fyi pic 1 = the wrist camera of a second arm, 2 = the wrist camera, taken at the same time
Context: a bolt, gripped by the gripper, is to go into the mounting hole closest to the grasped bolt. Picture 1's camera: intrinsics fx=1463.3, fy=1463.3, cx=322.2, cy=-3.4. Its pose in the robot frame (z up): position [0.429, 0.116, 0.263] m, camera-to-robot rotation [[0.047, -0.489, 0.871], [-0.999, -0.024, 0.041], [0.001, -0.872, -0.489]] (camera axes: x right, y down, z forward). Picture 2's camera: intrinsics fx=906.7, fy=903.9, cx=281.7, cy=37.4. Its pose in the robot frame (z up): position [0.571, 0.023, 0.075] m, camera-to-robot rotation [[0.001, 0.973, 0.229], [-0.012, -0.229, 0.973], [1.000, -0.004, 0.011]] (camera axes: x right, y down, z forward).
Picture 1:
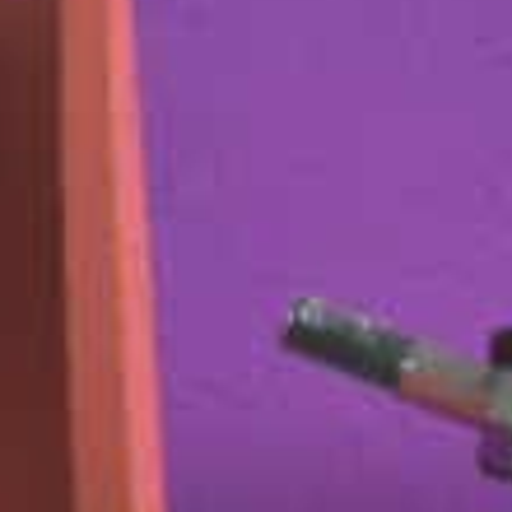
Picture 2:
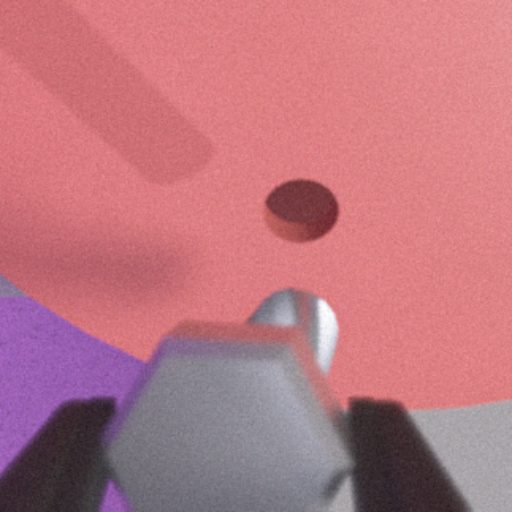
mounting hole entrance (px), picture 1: (149, 330)
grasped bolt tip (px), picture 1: (291, 319)
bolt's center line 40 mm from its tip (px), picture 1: (494, 402)
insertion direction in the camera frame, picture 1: [-0.99, 0.06, -0.12]
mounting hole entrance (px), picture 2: (300, 211)
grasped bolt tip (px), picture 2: (295, 331)
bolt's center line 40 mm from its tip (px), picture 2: (238, 429)
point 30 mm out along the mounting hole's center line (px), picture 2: (308, 345)
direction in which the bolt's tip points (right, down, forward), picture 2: [0.14, 0.10, 0.98]
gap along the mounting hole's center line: 26.1 mm
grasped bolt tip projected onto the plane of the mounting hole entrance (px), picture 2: (291, 218)
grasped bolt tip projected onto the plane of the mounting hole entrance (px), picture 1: (150, 332)
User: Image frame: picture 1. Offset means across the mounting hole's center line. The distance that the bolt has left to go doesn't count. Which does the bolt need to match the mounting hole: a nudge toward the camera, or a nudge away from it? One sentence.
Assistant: It needs a nudge toward the camera.
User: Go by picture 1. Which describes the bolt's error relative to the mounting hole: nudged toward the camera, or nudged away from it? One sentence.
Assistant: It's nudged away from the camera.
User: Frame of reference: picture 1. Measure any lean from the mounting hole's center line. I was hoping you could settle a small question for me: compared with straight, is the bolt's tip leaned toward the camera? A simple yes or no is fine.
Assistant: No
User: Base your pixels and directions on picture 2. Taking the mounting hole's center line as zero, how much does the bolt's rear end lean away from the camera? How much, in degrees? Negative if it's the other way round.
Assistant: -30
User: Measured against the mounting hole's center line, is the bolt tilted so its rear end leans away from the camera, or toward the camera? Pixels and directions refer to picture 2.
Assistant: toward
